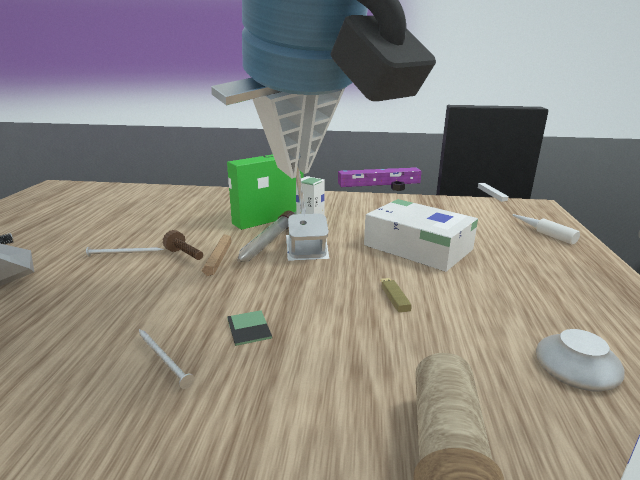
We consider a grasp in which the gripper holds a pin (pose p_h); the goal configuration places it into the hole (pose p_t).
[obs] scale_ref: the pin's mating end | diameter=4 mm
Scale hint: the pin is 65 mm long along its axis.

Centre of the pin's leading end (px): (304, 216)
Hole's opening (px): (303, 222)
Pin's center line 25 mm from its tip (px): (300, 195)
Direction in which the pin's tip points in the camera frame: [0.08, 0.65, 0.76]
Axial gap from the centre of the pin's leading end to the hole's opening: 7.6 mm
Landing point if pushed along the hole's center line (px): (304, 222)

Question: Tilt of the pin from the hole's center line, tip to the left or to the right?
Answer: Right

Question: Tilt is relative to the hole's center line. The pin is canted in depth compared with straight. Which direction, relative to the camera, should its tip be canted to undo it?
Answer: Toward the camera

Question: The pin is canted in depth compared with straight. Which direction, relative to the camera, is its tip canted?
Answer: Away from the camera
